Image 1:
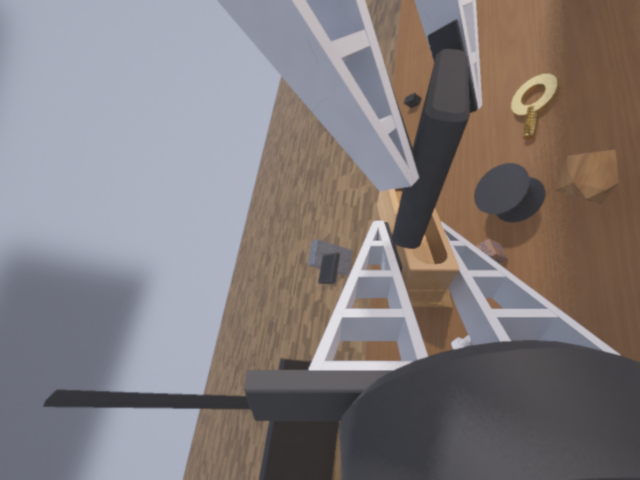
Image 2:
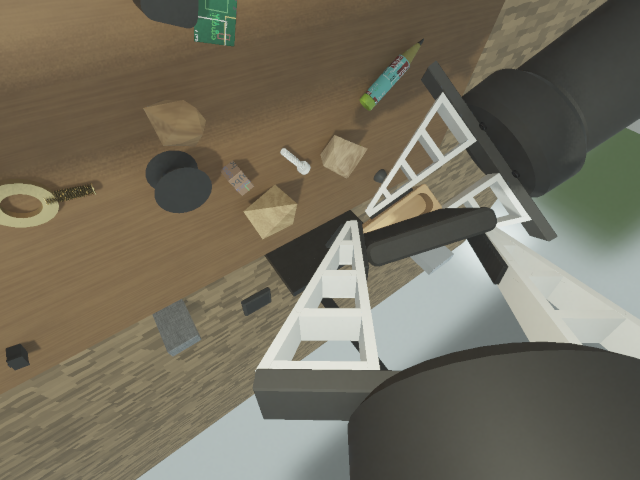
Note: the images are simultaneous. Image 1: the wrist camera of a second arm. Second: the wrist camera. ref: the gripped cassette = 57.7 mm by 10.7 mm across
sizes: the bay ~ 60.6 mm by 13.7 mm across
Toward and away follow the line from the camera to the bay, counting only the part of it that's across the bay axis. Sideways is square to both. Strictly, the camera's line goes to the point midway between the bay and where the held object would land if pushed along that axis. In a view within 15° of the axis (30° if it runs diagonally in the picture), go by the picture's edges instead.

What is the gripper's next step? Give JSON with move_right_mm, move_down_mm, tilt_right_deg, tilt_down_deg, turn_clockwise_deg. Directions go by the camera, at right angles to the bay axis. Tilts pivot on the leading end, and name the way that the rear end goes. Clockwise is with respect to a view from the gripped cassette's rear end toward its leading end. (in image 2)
{"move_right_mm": -4.7, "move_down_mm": -1.3, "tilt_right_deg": 0, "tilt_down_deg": 0, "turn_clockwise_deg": -19}
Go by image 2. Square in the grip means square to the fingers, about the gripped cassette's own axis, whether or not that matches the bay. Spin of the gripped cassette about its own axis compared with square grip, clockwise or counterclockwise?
Counterclockwise
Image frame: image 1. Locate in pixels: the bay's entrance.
[415, 210]
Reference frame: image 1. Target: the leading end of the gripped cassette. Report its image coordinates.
[412, 201]
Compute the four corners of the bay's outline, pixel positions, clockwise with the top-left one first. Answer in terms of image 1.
[389, 172], [415, 172], [451, 264], [415, 264]
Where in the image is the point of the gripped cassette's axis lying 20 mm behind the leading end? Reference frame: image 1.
[425, 160]
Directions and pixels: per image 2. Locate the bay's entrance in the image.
[390, 227]
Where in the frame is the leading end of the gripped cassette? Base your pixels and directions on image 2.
[401, 230]
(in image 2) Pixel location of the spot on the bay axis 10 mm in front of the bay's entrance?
[394, 228]
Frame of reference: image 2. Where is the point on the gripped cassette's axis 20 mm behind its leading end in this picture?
[411, 232]
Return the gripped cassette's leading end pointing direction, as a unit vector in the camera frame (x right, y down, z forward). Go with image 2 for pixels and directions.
[0.02, -0.09, 1.00]
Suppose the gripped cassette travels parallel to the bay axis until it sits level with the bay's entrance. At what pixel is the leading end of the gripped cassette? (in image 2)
[398, 229]
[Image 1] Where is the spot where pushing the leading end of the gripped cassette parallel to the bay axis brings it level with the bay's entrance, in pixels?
[408, 215]
